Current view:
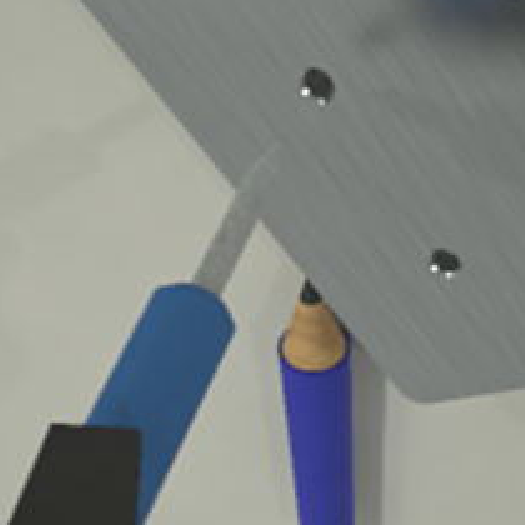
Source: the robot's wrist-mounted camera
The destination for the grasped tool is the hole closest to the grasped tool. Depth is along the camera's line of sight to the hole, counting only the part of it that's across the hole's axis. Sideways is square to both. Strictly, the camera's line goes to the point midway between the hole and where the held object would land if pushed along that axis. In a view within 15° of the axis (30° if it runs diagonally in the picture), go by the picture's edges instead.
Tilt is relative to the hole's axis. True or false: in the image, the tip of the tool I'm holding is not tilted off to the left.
False
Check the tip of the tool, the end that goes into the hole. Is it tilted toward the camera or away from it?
Toward the camera
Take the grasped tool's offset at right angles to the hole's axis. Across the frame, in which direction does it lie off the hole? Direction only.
right
